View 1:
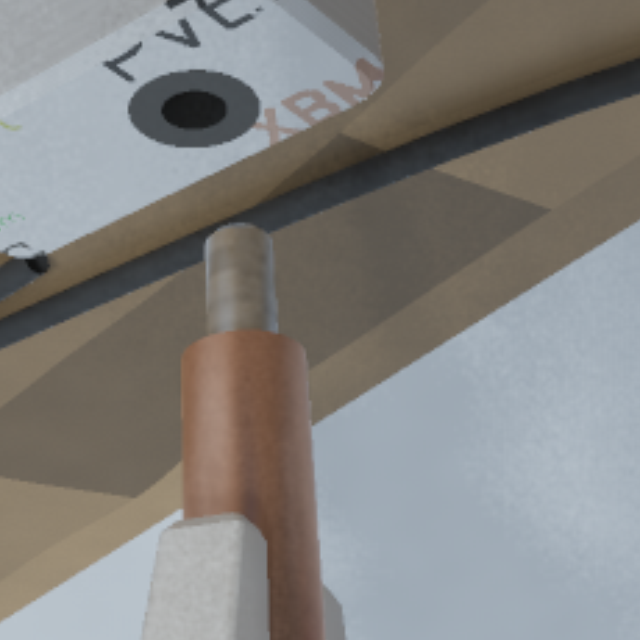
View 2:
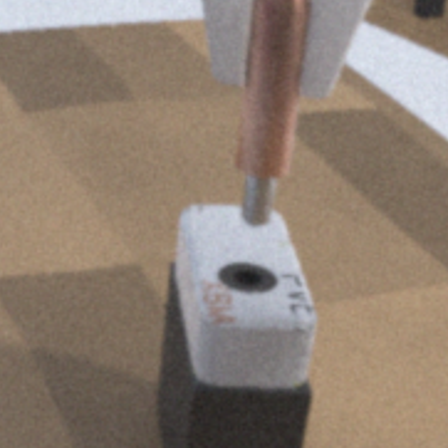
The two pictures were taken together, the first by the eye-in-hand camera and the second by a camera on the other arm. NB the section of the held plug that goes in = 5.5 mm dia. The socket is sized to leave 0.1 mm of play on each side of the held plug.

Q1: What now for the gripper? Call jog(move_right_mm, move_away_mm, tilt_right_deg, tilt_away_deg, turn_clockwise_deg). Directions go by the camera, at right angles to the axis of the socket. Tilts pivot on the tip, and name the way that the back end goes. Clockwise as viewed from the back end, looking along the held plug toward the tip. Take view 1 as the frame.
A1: jog(-3.4, 1.6, 0, 0, 0)
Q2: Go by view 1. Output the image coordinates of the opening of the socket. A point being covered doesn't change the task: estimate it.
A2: (194, 110)
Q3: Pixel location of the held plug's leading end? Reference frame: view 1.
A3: (238, 235)
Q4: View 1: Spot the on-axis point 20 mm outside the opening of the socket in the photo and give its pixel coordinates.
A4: (199, 314)
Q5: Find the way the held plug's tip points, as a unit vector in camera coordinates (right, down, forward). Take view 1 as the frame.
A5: [-0.04, -0.79, 0.62]
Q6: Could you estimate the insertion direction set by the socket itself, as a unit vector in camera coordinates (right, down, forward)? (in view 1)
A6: [-0.04, -0.79, 0.62]
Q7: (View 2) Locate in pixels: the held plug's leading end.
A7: (255, 221)
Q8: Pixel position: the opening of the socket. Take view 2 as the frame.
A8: (247, 277)
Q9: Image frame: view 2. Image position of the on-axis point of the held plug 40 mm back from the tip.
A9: (281, 11)
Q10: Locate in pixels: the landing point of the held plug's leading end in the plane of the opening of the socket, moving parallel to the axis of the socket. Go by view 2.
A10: (246, 287)
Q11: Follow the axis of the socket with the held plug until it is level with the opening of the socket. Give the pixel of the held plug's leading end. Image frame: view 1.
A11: (232, 97)
